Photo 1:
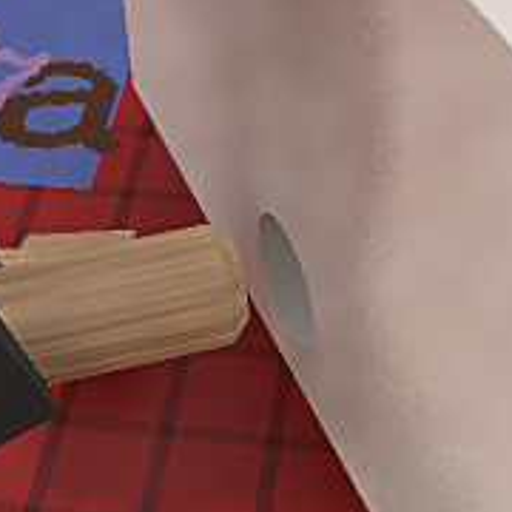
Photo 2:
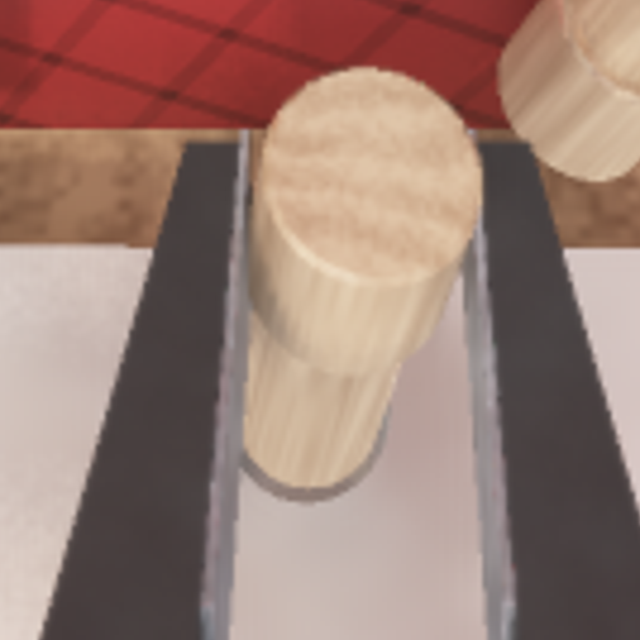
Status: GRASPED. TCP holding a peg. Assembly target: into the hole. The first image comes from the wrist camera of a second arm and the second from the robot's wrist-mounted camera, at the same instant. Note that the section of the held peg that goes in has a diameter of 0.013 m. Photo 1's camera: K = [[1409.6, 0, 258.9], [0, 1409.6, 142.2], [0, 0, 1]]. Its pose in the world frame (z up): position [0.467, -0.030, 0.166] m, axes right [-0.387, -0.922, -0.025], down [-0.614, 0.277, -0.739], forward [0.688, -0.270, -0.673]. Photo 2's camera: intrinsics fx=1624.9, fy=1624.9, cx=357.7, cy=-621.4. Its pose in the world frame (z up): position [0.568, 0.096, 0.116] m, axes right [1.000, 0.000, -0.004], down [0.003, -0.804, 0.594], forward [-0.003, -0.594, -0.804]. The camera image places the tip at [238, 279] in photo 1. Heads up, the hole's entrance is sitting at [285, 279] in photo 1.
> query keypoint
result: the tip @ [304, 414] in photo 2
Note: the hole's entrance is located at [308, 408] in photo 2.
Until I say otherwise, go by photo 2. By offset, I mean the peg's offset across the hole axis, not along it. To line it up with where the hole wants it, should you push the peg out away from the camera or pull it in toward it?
Push out
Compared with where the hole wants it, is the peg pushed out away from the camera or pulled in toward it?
Pulled in
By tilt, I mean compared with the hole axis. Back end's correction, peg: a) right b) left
b
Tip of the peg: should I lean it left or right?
Right.
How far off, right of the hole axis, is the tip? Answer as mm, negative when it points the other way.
-0.3
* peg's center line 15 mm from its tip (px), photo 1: [99, 309]
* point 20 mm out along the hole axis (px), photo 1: [111, 337]
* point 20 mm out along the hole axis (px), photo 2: [304, 307]
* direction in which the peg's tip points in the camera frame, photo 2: [-0.14, 0.80, 0.59]
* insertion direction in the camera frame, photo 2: [0.00, 0.80, 0.59]
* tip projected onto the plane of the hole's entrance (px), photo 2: [306, 439]
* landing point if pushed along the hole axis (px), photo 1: [285, 264]
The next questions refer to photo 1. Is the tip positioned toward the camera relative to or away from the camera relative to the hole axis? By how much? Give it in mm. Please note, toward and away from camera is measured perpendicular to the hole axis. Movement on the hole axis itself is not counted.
2.1 mm toward
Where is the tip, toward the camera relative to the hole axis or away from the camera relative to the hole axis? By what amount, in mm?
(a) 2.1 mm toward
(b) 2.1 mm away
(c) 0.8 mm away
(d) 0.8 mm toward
a
